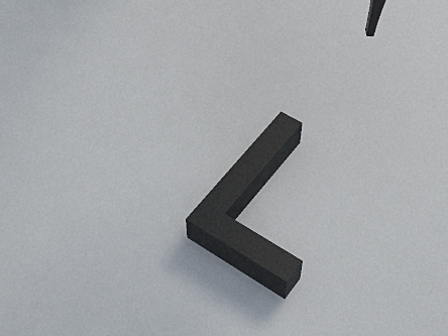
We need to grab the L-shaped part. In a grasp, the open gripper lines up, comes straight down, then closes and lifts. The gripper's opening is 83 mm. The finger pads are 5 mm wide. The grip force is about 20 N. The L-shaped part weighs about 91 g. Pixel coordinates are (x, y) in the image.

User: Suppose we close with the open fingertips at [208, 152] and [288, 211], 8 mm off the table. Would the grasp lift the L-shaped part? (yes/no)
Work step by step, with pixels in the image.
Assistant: Way in: clear.
The fingers overlap it by 17 mm from their tips.
Width at the pads: 20 mm
Once gripped, the pads press on it about 5° from head-on.
Weight: about 91 g
Center of mass: [248, 204], 24 mm horizontally from the middle of where it's gripped
The pads can hold that.
Answer: yes
